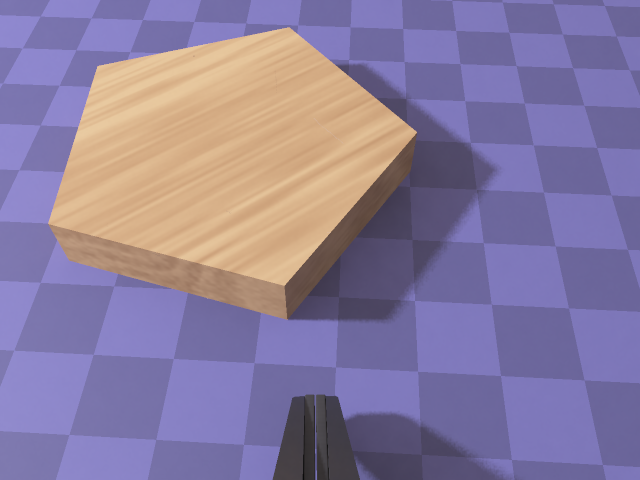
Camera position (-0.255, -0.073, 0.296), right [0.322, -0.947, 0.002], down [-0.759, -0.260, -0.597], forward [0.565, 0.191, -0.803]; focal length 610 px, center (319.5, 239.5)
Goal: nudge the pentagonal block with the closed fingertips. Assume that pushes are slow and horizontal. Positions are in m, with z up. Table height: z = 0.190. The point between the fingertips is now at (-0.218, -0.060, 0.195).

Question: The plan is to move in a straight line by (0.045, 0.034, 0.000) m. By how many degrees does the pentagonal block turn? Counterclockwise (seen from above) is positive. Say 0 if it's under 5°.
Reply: 0

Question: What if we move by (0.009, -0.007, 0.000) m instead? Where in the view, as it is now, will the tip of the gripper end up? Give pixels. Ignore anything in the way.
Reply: (365, 373)
